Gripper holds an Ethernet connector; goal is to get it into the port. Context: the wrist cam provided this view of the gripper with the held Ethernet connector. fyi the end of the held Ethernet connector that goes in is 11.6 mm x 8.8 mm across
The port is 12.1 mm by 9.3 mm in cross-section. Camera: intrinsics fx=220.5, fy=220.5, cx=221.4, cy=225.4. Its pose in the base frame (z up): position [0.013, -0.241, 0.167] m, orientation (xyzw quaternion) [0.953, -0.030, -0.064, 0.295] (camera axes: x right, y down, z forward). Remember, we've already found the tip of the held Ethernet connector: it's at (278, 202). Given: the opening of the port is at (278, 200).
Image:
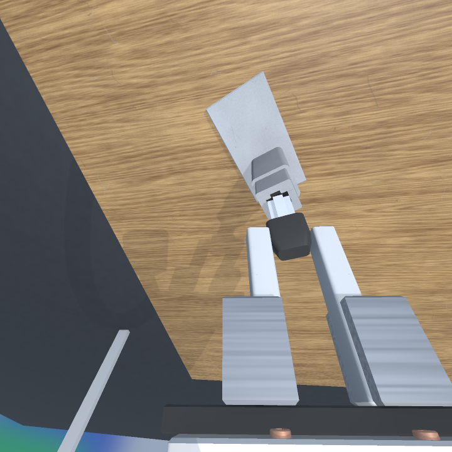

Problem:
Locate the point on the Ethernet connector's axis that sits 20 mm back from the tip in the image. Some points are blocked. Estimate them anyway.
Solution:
(287, 231)
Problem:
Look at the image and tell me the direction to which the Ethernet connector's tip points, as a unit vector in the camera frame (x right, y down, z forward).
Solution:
[-0.04, -0.76, 0.64]
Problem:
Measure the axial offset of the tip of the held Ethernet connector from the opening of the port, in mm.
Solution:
1.5
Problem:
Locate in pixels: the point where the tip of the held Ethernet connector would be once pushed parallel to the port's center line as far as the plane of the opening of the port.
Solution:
(278, 201)
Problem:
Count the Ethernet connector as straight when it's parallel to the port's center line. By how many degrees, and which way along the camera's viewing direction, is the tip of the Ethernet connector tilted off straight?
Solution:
17° toward the camera
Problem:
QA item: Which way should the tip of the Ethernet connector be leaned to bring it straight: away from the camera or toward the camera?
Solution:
The tip should be leaned 17° away from the camera.
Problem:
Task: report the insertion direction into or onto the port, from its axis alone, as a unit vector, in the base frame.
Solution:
[0.00, 0.00, -1.00]
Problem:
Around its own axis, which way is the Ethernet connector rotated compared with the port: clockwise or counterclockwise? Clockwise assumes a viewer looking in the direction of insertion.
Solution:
Clockwise
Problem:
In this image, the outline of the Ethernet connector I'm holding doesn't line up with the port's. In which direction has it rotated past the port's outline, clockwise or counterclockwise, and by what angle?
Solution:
Clockwise, 11°.
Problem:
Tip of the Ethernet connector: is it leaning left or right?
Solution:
Left.
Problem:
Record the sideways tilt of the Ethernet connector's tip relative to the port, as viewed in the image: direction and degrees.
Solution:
Left, 3°
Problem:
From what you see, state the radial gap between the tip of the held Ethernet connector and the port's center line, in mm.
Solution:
0.2
